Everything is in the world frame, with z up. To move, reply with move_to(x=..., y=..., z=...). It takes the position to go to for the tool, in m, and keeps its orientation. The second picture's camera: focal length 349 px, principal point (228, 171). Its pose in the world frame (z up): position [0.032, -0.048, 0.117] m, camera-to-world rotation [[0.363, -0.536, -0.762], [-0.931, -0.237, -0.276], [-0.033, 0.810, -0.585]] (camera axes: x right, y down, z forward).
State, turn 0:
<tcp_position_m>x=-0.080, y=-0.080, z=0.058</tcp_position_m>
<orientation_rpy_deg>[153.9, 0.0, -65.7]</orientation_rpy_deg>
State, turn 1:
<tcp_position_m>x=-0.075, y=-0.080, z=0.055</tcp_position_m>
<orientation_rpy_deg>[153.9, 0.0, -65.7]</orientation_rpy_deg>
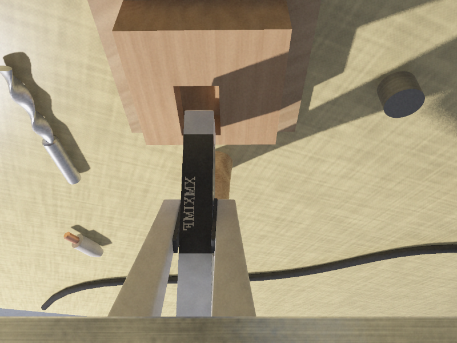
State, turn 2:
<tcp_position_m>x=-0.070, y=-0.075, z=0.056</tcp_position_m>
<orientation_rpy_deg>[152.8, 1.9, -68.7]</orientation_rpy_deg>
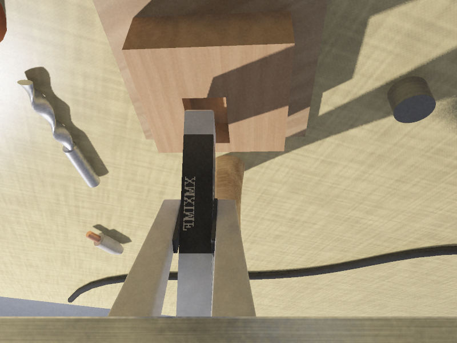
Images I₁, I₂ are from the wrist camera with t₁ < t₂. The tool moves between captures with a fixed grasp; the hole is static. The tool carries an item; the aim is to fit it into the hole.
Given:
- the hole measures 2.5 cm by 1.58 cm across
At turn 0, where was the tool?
x=-0.080, y=-0.080, z=0.058
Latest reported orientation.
[152.8, 1.9, -68.7]
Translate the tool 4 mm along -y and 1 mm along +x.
move_to(x=-0.069, y=-0.079, z=0.056)
